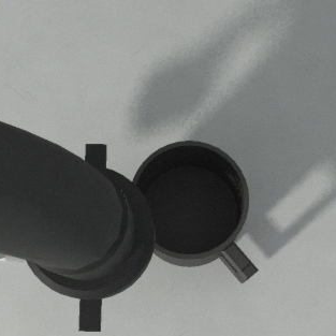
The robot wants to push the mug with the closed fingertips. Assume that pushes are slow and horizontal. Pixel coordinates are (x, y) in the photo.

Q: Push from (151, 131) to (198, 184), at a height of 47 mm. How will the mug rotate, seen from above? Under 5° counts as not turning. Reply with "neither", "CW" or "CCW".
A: CW
